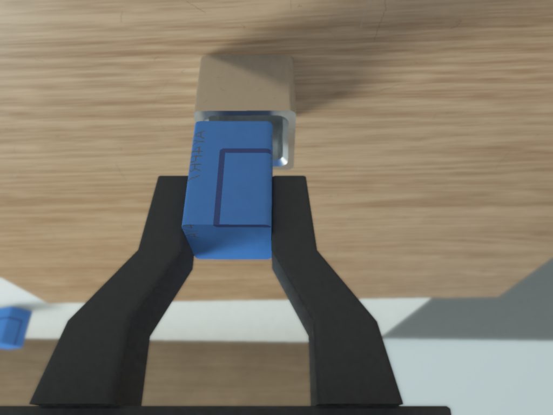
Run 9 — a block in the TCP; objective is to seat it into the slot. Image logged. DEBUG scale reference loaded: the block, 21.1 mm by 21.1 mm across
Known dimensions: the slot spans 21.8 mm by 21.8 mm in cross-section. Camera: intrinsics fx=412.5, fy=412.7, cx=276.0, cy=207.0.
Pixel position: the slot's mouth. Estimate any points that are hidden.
[247, 143]
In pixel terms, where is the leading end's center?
[236, 145]
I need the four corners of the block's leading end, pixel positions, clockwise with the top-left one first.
[194, 120], [272, 121], [272, 166], [205, 166]
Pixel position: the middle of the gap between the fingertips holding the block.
[234, 190]
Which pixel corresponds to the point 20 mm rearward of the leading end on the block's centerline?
[232, 204]
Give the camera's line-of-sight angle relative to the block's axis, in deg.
52
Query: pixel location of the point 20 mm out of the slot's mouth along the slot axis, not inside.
[245, 199]
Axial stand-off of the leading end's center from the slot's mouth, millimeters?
4.8 mm
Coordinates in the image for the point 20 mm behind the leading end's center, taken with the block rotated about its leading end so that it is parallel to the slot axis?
[232, 204]
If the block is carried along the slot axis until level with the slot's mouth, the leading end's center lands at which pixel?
[237, 132]
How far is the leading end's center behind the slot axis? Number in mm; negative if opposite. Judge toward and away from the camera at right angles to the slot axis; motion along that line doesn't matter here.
-4.8
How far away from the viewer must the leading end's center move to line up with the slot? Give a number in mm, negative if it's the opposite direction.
+4.8
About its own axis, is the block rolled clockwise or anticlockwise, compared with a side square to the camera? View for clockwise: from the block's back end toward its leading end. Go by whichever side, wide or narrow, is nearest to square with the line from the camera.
Anticlockwise
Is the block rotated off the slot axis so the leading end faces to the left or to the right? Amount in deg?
0°
